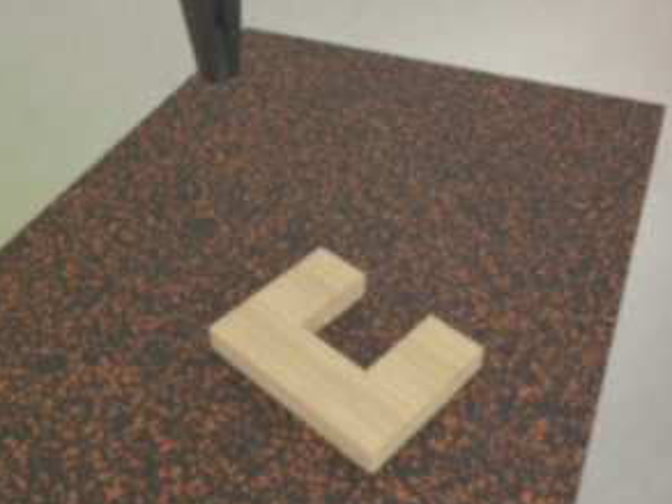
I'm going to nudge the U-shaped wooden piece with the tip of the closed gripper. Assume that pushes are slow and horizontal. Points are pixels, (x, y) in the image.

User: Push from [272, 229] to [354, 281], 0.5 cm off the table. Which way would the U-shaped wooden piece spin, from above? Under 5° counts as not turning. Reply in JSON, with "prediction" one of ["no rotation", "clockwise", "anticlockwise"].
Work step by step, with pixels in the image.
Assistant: In the image, it goes mostly right.
The center of mass is at [336, 353].
The push's line passes above the center of mass.
Pushing right, above the center of mass, turns it clockwise.
Answer: {"prediction": "clockwise"}
